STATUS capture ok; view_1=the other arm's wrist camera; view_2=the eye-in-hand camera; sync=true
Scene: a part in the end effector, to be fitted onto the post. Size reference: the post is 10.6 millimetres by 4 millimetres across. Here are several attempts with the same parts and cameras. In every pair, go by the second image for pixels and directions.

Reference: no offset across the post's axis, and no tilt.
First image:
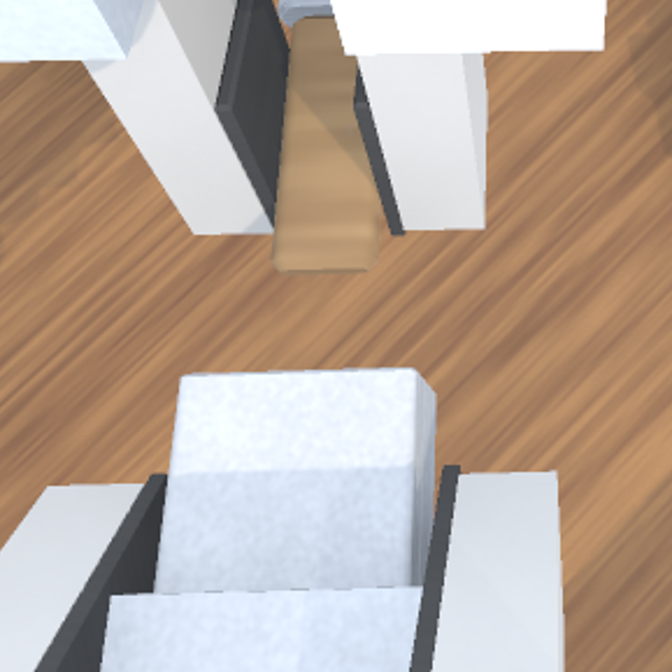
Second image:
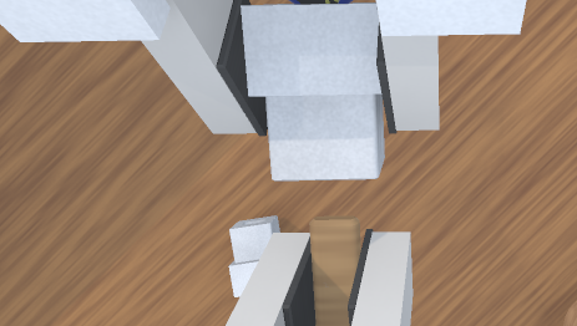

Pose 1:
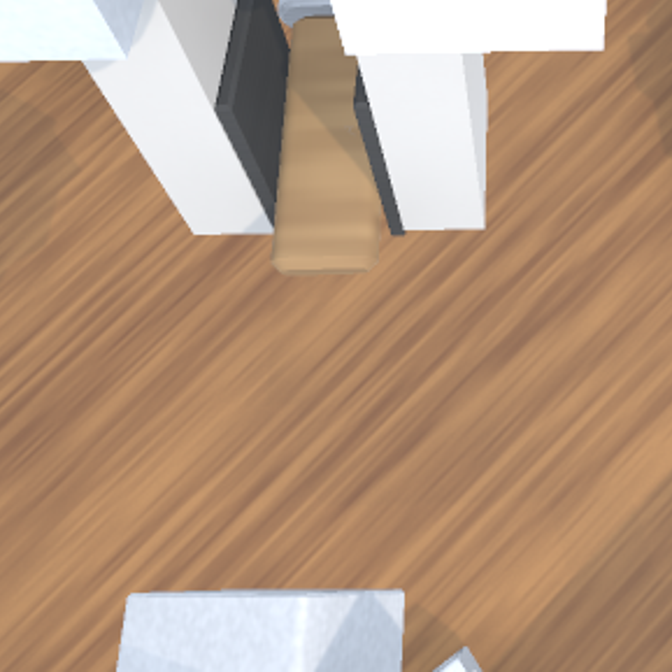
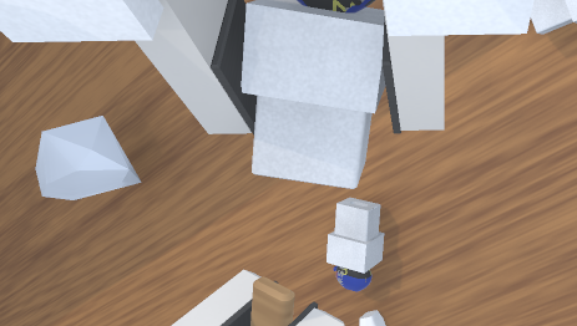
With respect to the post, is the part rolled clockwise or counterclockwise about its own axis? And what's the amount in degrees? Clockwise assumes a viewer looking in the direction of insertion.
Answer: Counterclockwise, 26.5°

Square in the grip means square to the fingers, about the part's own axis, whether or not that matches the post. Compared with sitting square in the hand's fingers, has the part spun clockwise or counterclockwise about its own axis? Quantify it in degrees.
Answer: Clockwise, 0.5°

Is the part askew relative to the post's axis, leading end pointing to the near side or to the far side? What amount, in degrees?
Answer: Far side, 0.5°

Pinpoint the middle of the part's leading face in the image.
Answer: (311, 167)

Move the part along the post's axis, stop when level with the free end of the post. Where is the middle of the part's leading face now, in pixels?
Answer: (300, 283)

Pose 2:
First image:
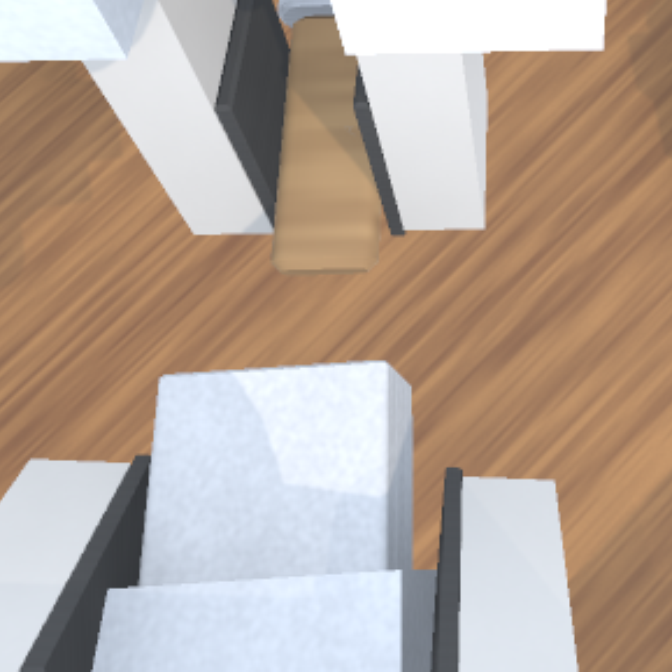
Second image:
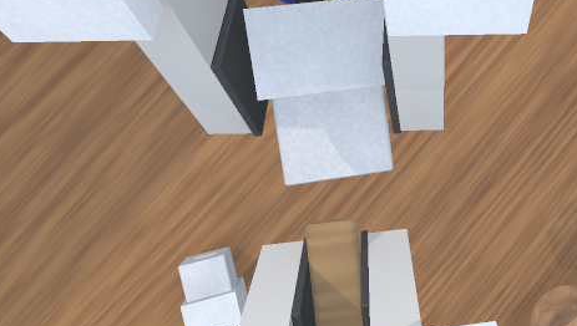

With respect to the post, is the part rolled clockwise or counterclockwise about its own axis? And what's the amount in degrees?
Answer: Counterclockwise, 0.7°

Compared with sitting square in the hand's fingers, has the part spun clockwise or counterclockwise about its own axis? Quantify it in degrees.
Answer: Counterclockwise, 9.3°

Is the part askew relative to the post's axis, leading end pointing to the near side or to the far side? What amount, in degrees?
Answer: Near side, 0.1°

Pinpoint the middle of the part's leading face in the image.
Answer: (340, 168)

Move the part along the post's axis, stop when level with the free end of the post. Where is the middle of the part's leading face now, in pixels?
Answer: (345, 214)

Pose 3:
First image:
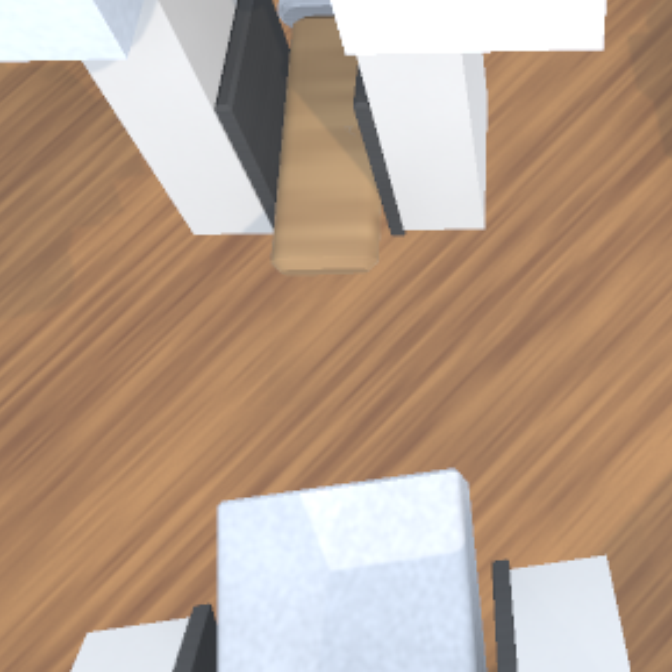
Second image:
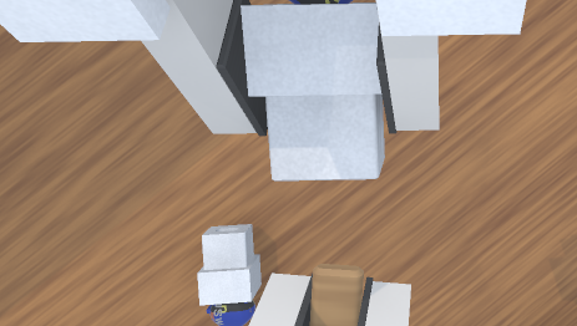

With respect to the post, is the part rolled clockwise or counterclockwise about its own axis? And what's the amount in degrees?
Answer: Clockwise, 2.0°

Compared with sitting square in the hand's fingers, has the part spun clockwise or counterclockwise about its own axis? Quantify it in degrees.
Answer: 0.0°

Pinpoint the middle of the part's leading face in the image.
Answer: (331, 168)

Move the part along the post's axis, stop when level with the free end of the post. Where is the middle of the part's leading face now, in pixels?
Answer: (326, 258)

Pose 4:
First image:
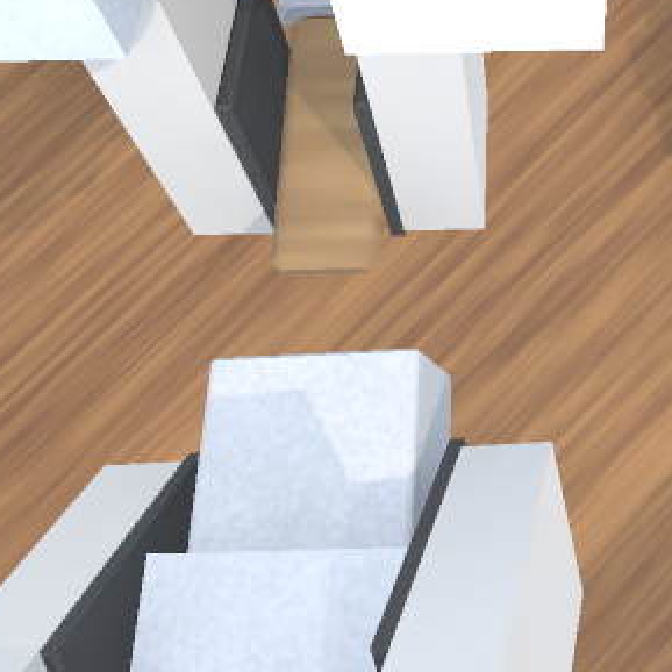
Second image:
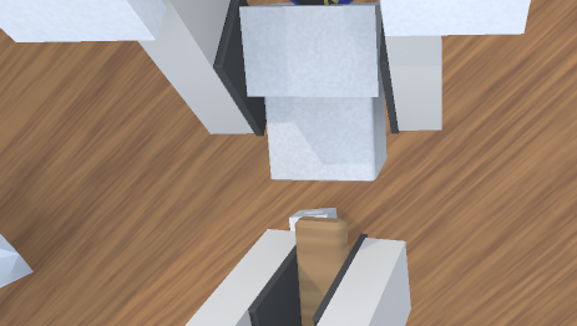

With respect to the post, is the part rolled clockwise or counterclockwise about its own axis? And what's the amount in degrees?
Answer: Counterclockwise, 6.7°

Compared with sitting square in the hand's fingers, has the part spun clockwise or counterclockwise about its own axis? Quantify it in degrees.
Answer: Clockwise, 4.5°

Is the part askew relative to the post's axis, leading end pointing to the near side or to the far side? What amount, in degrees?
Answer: Far side, 1.1°

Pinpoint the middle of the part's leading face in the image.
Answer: (331, 168)

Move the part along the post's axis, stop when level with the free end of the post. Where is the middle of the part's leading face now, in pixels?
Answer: (334, 205)

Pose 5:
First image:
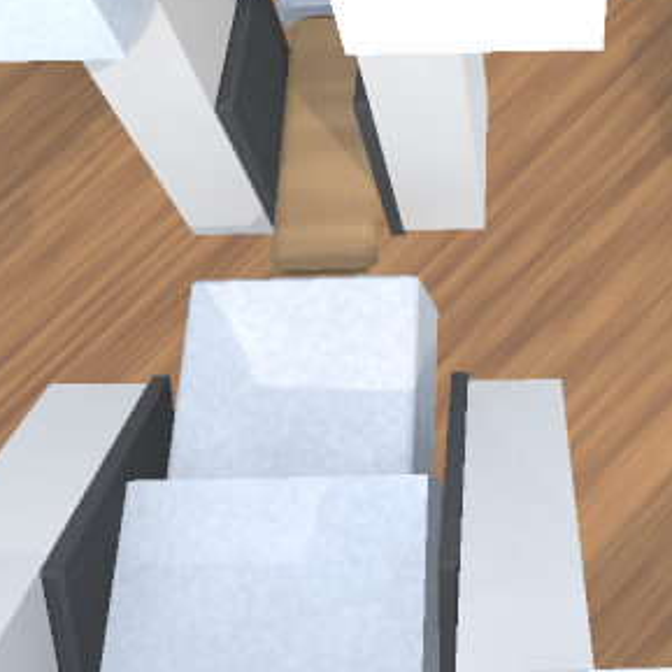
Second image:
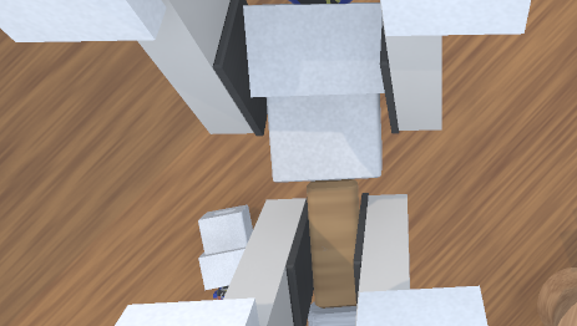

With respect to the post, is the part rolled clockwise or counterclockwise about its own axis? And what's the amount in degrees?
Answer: 0.0°

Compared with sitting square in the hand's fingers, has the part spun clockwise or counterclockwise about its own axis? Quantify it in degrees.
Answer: Counterclockwise, 4.9°

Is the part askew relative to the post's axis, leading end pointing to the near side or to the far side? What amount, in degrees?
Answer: Near side, 0.2°

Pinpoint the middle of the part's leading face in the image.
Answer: (331, 168)

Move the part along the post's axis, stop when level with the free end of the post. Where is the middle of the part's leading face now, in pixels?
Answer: (331, 180)
